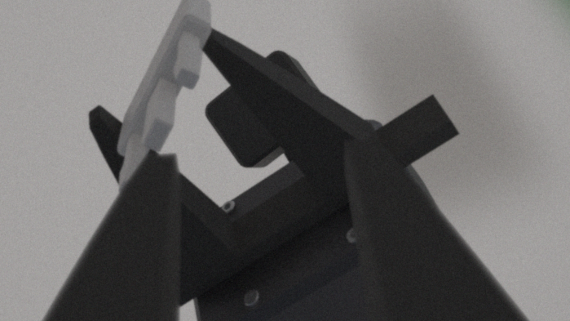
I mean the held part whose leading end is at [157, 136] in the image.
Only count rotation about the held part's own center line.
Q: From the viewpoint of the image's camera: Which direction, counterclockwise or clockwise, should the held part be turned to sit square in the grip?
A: Clockwise
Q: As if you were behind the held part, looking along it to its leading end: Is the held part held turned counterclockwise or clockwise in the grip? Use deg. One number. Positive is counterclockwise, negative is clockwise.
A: -27
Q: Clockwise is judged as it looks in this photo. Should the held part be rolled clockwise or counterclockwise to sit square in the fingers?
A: Clockwise
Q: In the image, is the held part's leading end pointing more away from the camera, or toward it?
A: Toward
